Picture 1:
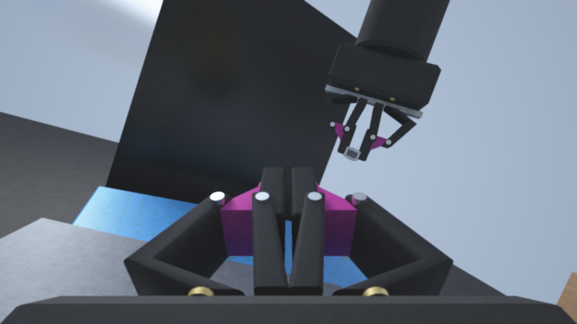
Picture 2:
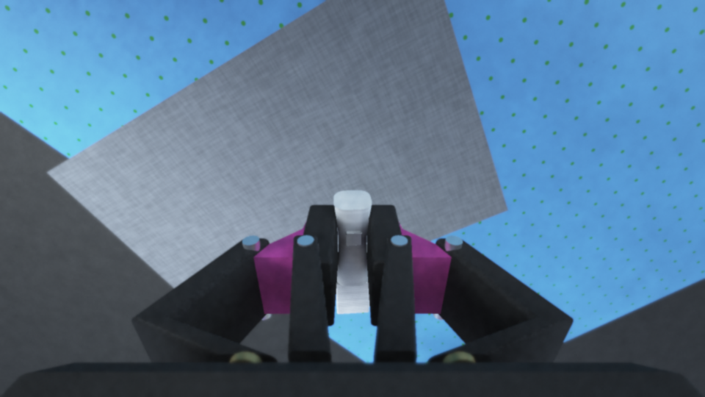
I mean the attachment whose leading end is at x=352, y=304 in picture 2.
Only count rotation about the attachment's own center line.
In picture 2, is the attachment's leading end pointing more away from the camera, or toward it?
away
